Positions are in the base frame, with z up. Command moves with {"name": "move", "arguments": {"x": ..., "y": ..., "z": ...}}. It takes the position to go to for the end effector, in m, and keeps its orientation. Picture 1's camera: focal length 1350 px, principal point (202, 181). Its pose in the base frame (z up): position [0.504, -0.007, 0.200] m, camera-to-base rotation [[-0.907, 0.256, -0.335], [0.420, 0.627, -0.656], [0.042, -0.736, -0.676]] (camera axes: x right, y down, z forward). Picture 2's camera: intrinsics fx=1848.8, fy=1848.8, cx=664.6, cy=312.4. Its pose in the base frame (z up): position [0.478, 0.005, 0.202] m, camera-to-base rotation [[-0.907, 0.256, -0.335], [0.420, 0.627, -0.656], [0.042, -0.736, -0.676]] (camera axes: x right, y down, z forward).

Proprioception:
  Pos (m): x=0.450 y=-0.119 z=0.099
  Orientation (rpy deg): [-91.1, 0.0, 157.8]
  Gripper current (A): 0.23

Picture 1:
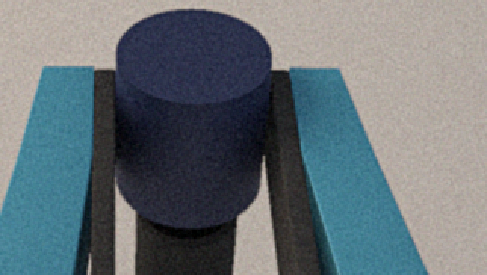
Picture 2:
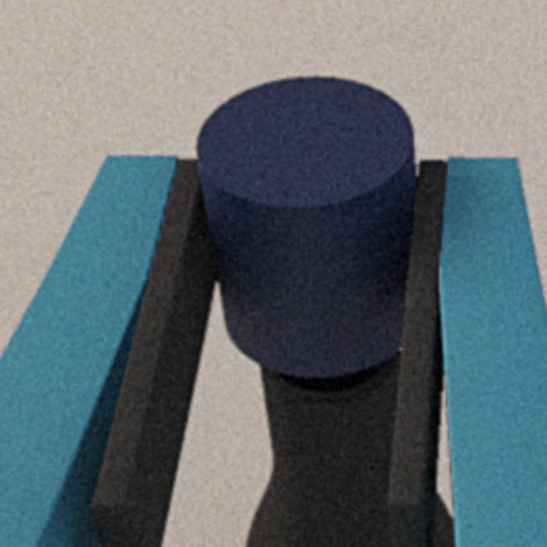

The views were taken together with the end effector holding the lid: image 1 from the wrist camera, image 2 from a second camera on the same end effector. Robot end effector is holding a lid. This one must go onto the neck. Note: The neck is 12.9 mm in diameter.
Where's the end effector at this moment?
x=0.450 y=-0.119 z=0.099
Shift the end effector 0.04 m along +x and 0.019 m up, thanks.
{"name": "move", "arguments": {"x": 0.490, "y": -0.119, "z": 0.118}}
